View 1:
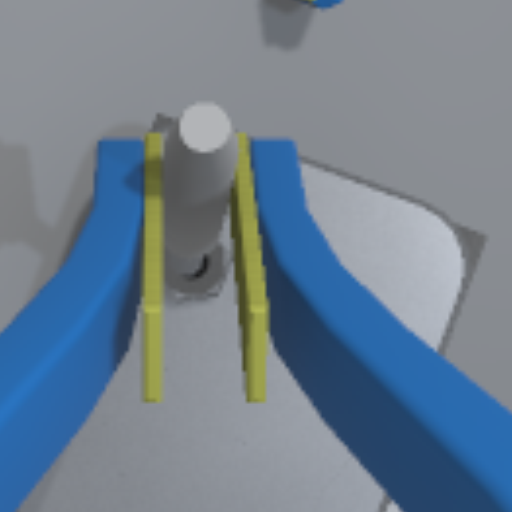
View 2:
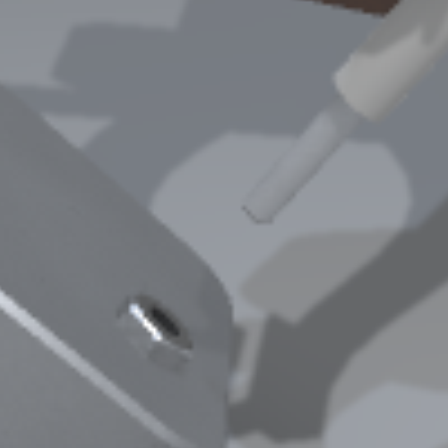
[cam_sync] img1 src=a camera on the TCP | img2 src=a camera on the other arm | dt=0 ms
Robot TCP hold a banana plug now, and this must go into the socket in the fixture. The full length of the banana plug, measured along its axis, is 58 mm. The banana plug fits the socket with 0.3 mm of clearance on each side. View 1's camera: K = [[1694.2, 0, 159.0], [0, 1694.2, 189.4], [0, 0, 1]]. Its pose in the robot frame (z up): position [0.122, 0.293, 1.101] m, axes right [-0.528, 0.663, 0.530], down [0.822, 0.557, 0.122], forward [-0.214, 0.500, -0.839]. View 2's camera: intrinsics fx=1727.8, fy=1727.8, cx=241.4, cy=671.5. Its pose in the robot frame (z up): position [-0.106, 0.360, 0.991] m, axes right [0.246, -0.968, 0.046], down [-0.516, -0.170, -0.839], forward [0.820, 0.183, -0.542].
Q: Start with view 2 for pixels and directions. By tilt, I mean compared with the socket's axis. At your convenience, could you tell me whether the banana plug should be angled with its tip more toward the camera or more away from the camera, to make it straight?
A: Toward
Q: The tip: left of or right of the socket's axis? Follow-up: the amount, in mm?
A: Left, 1 mm
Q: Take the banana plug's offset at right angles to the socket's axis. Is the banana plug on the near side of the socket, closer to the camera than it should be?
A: No
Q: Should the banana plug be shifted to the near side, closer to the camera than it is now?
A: Yes
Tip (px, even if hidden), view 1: (185, 261)
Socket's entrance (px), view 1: (192, 262)
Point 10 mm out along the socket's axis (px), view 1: (187, 255)
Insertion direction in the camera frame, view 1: [0.08, 0.13, 0.99]
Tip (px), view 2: (253, 214)
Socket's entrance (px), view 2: (164, 321)
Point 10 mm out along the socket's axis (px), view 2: (221, 260)
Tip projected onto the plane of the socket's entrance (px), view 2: (160, 314)
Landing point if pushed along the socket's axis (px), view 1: (193, 272)
